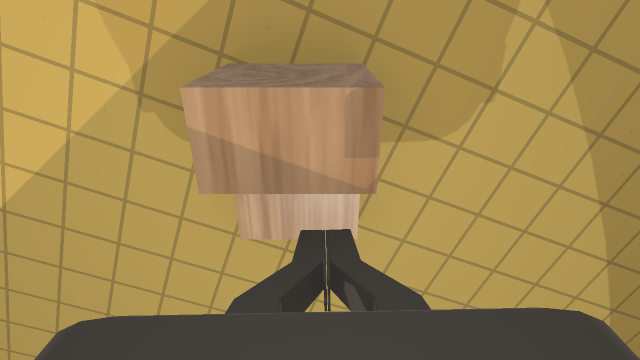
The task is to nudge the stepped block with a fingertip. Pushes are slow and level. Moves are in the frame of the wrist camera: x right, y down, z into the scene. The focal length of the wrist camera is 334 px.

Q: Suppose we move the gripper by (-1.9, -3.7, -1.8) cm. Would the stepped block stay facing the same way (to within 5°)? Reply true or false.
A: true

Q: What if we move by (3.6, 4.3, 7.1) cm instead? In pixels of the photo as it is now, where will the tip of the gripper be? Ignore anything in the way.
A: (384, 292)
